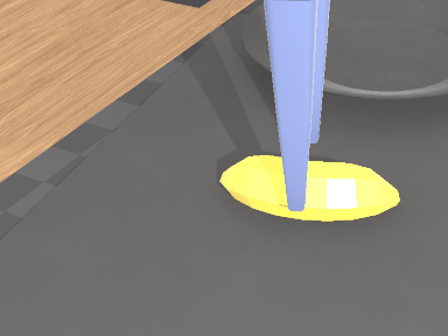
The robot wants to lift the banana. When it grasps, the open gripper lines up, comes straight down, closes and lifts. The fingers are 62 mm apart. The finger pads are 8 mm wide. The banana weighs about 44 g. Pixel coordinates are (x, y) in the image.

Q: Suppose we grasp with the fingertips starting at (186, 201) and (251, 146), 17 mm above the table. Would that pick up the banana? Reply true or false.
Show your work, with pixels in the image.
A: Way in: clear.
The fingers overlap it by 2 mm from their tips.
They only catch its edge, so the first finger pushes it aside.
Answer: false
